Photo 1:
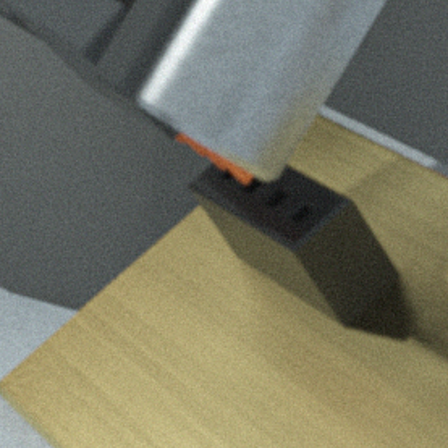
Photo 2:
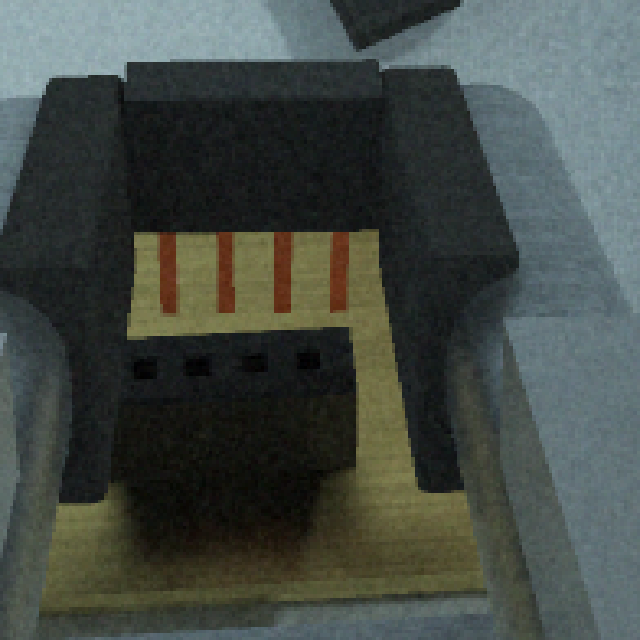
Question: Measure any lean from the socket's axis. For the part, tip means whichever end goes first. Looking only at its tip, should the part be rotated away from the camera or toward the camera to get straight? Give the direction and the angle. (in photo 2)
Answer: Away from the camera, 10°

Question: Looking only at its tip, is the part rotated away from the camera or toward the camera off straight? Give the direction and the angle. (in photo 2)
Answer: Toward the camera, 10°

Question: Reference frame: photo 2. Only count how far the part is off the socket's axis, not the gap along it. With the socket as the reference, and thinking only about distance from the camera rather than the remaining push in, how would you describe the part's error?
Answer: Further from the camera than the target

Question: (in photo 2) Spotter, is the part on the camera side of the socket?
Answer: No

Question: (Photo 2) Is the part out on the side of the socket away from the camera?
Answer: Yes

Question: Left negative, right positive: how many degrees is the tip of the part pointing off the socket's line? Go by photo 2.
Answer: -2°

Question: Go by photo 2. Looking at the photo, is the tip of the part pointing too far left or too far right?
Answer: It's pointing too far left.

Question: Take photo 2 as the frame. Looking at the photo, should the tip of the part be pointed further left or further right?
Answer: It should be pointed further right.

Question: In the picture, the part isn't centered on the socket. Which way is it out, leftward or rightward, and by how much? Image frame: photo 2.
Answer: Rightward, 2.7 mm

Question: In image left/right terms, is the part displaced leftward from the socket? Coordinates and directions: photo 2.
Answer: No

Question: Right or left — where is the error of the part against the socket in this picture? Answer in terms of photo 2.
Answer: Right

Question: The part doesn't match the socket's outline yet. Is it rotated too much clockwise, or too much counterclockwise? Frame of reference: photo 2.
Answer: It's rotated too much clockwise.
